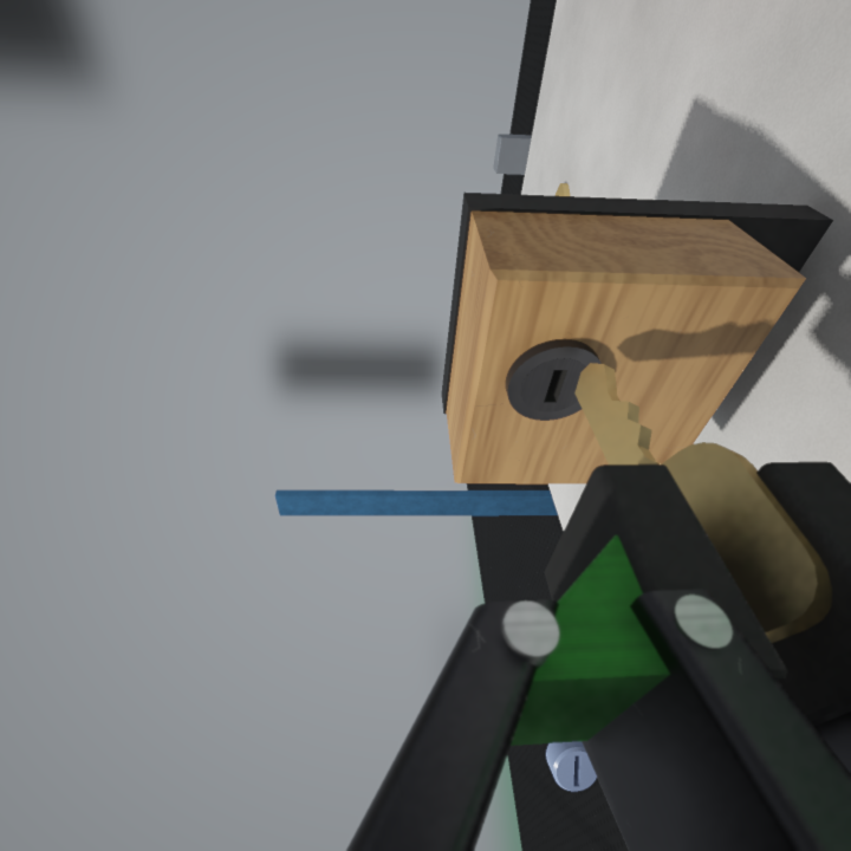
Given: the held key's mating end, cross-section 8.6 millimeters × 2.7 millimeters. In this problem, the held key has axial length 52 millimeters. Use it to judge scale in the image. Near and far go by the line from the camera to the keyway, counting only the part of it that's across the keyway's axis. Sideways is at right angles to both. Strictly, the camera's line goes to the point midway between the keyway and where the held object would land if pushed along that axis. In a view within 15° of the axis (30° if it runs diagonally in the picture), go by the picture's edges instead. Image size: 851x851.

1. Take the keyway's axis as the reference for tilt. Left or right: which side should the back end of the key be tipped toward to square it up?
Left
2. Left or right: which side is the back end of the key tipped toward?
Right
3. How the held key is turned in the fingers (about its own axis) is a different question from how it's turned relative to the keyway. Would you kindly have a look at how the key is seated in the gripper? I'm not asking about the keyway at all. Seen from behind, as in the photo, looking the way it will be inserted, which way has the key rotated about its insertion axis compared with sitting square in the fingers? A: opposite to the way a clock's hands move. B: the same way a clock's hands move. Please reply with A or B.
B
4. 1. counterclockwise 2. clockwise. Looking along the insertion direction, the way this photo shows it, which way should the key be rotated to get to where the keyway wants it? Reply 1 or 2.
1
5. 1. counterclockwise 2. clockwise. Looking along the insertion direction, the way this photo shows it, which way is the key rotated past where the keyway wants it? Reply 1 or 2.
2
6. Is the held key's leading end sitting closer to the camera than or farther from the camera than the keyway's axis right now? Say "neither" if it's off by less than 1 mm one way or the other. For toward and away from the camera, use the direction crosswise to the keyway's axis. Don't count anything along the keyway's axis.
Closer
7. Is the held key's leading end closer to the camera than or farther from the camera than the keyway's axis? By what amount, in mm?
5 mm closer
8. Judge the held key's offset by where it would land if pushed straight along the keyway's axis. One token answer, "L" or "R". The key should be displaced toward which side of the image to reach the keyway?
L
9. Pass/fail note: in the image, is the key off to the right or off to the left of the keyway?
Off to the right
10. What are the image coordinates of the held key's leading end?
(590, 370)
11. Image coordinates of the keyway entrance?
(555, 386)
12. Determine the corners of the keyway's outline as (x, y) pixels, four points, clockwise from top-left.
(554, 369), (567, 369), (556, 402), (543, 402)
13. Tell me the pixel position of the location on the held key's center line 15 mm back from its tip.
(619, 424)
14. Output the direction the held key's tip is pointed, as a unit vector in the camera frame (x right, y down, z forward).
[-0.06, -0.69, 0.72]
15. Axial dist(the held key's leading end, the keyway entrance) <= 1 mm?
No
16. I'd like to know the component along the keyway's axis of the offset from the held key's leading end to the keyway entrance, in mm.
4
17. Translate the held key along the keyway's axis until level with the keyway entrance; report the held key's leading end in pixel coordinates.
(584, 356)
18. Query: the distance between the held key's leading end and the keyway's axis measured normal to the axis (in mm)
9
